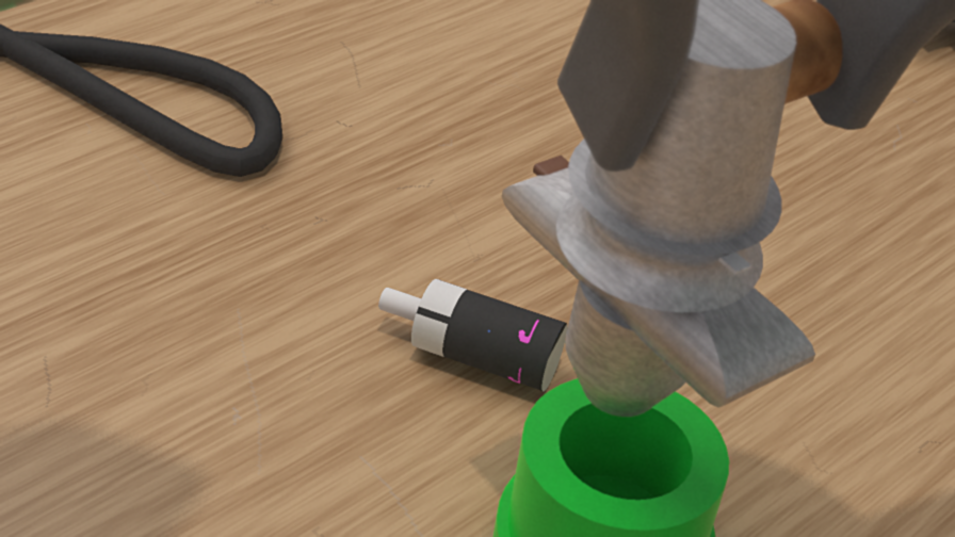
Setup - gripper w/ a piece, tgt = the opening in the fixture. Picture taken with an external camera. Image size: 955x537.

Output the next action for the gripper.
Move the piece 3.2 mm right and 3.2 mm to the near side. Then slide it straight in.
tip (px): [619, 389]
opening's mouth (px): [625, 448]
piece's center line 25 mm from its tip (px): [650, 273]
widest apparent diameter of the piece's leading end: 74 px
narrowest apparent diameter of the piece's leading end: 51 px
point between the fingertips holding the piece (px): [711, 110]
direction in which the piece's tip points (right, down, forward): [-0.13, 0.75, 0.65]
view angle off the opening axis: 44.2°
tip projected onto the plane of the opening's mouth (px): [609, 430]
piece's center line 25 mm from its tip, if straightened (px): [645, 272]
